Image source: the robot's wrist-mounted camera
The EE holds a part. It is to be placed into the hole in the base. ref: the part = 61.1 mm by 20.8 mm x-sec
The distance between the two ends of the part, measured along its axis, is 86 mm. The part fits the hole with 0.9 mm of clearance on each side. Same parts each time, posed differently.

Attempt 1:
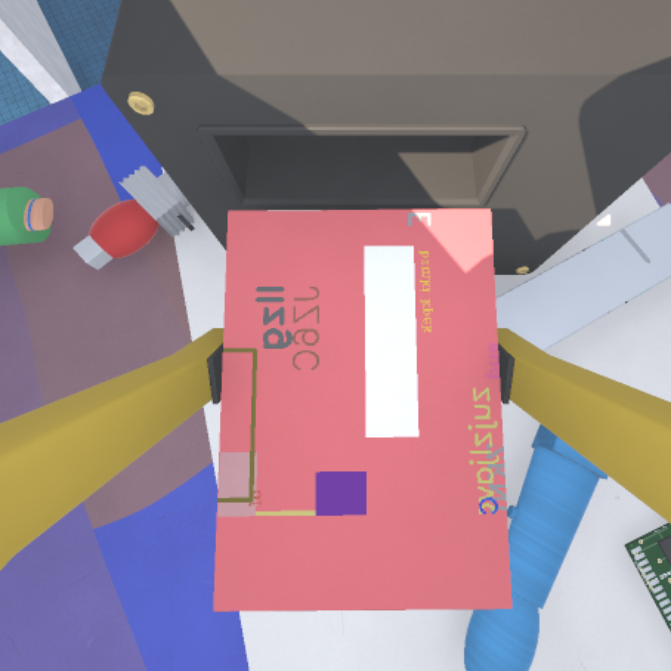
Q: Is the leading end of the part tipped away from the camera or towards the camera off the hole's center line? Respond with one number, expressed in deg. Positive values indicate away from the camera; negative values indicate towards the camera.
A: -9
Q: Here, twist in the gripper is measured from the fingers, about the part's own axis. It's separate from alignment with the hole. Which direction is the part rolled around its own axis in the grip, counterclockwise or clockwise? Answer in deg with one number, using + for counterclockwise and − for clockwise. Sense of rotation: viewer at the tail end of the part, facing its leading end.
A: 0
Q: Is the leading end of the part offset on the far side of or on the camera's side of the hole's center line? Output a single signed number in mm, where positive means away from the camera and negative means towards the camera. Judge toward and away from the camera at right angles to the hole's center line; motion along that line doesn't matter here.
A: +10
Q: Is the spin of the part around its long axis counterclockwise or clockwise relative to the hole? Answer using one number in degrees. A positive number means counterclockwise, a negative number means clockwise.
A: 0
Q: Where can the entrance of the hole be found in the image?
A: (361, 174)
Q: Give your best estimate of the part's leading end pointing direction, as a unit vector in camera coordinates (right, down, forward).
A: [-0.01, -0.99, 0.12]

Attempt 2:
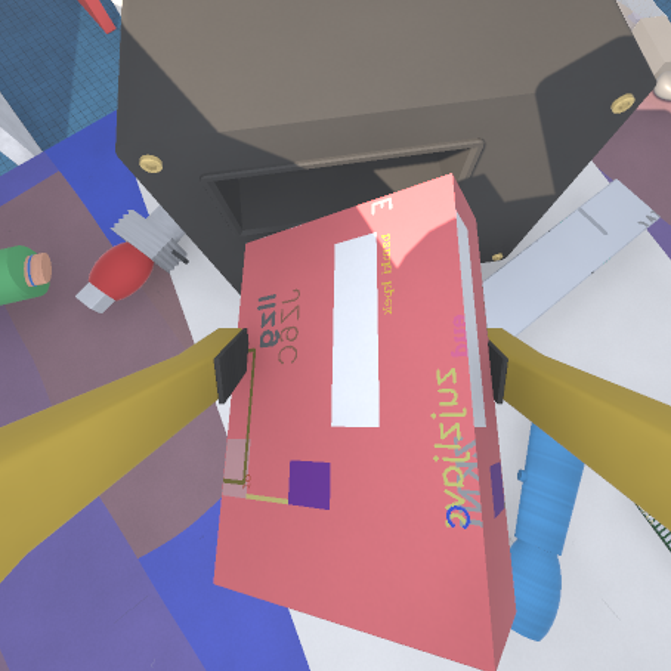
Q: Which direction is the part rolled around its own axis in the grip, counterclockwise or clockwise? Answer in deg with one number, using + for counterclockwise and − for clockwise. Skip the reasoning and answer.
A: +31
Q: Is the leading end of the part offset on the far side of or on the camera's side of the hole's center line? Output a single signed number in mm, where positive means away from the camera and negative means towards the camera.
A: +4
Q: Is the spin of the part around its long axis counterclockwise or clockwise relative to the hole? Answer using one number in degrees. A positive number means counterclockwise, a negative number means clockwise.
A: +31
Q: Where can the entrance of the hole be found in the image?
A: (346, 196)
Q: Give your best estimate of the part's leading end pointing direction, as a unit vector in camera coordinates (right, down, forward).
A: [0.00, -0.96, 0.28]

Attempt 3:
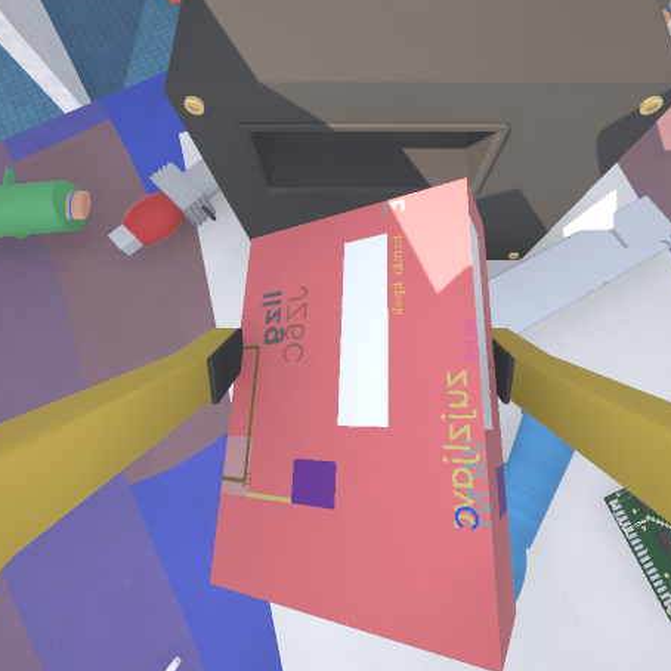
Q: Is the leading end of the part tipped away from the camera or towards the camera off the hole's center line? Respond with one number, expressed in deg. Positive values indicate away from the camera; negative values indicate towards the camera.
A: 0
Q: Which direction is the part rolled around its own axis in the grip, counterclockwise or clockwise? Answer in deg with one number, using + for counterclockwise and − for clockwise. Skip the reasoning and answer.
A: +28
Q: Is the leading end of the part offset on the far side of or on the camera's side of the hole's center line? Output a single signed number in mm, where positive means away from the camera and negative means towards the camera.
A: +3
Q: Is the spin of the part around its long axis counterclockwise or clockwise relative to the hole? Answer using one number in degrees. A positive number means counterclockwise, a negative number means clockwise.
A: +28
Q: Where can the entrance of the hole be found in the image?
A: (371, 165)
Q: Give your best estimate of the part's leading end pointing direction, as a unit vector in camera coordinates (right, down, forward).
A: [0.02, -0.96, 0.28]

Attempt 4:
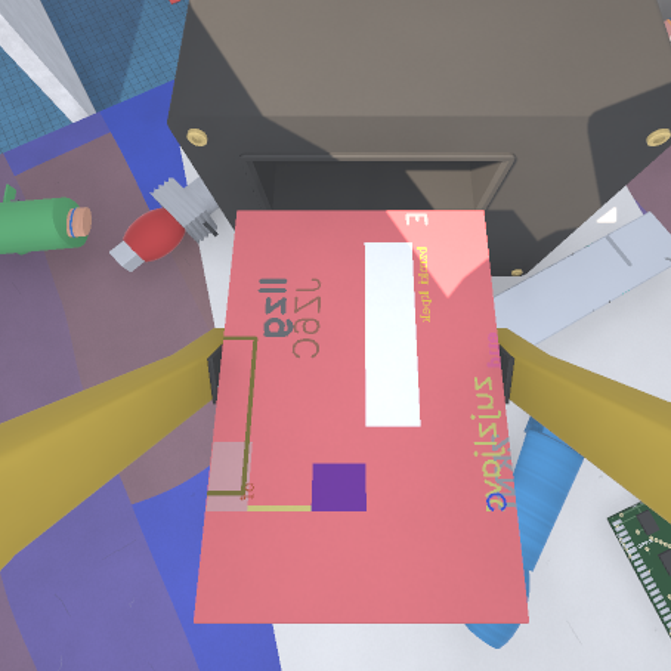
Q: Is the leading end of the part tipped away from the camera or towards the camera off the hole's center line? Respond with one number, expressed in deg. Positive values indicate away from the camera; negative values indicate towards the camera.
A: 0
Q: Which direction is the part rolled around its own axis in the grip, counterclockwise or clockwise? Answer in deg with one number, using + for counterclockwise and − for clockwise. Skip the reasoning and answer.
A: 0
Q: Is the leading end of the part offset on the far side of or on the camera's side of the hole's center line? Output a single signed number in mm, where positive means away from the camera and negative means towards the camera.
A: +1
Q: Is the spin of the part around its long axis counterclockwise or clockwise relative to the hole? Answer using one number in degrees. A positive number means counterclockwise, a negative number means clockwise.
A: 0
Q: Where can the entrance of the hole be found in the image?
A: (375, 192)
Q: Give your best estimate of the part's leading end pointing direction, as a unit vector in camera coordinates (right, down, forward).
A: [0.00, -0.96, 0.28]

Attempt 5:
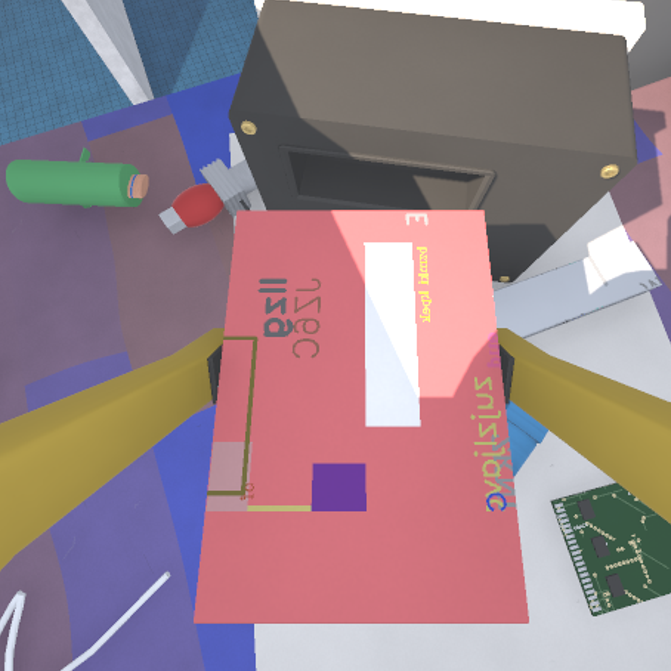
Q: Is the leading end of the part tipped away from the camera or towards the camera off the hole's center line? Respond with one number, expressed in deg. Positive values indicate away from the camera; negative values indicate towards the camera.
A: 0
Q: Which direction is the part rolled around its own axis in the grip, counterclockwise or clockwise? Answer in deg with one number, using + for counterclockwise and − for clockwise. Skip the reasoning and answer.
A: 0
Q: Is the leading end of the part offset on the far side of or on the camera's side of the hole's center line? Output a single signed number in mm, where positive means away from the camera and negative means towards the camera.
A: -18
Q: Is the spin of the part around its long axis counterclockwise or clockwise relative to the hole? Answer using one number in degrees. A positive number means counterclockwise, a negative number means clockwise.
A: 0
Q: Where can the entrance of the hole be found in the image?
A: (382, 188)
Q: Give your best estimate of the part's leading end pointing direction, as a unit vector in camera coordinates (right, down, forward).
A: [0.00, -0.96, 0.28]
